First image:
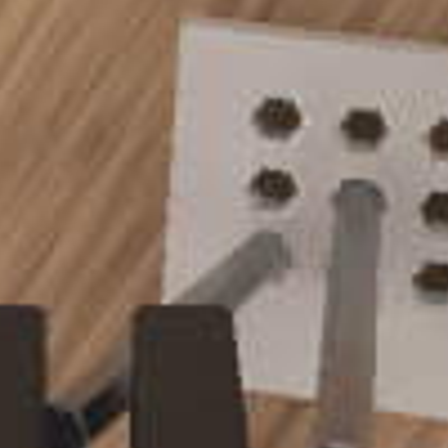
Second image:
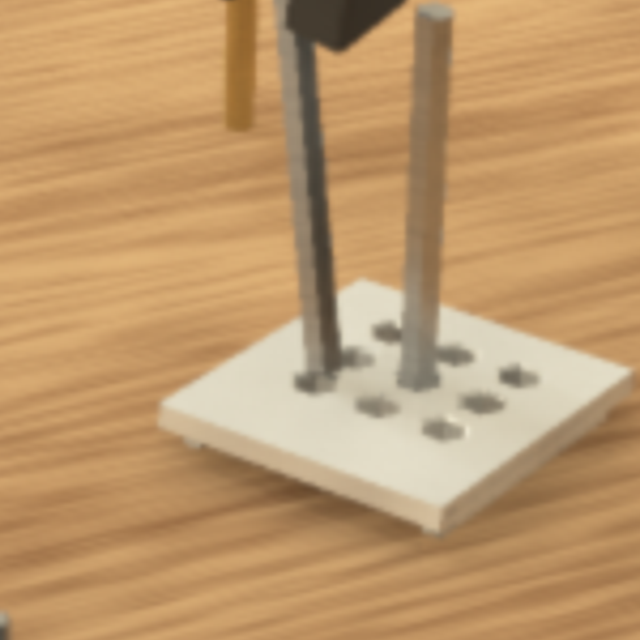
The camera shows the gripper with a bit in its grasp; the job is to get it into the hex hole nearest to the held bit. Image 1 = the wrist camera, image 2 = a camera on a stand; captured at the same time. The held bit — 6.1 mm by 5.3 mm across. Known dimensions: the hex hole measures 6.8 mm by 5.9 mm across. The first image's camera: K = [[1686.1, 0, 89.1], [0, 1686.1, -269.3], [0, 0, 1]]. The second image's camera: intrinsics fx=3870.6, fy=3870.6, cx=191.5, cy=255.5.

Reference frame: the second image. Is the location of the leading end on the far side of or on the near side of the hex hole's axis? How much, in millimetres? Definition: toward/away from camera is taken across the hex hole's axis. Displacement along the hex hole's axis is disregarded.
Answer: 2 mm to the far side

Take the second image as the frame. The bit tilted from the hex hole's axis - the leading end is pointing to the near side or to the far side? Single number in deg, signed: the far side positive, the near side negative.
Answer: -15.9

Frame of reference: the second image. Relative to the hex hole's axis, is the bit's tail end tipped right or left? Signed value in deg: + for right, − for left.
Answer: -6.7

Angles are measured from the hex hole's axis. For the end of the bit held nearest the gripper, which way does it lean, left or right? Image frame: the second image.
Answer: left

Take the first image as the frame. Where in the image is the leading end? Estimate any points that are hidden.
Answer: (270, 250)

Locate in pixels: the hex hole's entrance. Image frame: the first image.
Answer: (267, 262)

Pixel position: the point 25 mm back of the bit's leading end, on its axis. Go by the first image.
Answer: (205, 307)

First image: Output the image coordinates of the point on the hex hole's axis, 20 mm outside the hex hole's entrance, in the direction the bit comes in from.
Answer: (254, 340)

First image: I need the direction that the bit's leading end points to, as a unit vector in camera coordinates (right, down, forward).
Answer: [0.41, 0.00, 0.91]

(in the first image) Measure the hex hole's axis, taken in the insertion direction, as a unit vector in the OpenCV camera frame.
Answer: [0.18, -0.18, 0.97]

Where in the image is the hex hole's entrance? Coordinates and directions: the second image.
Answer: (314, 382)

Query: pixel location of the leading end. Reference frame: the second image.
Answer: (325, 372)

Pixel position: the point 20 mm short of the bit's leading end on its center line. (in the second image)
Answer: (313, 238)

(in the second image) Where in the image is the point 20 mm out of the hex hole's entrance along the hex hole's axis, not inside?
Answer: (318, 259)

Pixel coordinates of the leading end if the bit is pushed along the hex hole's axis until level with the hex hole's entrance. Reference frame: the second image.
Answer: (324, 377)

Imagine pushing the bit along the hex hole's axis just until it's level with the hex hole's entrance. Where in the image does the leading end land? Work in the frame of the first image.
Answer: (270, 247)

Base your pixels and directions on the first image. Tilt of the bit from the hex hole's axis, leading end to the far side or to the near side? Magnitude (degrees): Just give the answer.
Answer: 8.4° to the far side

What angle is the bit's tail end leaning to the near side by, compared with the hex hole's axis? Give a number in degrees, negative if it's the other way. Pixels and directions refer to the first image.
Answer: 8.4
